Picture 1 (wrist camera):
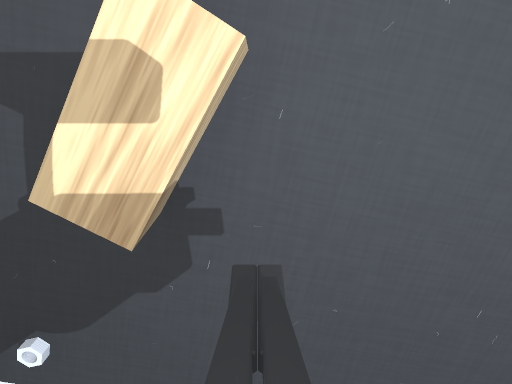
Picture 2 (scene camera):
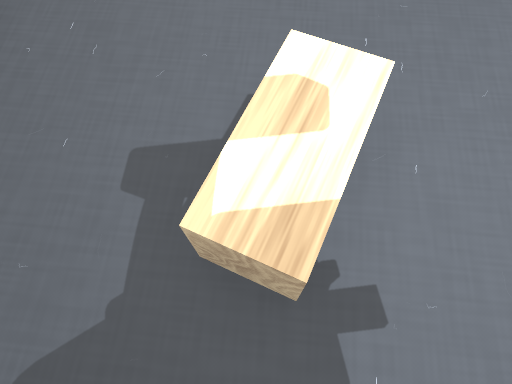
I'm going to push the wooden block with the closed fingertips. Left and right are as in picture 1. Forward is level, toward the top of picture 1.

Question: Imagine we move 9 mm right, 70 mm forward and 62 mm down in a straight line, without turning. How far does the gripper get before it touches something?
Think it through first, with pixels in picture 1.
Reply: Path of the gripper's tip: [257, 273] to [277, 53]
Height above the table: 113 mm to 51 mm
Nothing is in the way.
Answer: All the way
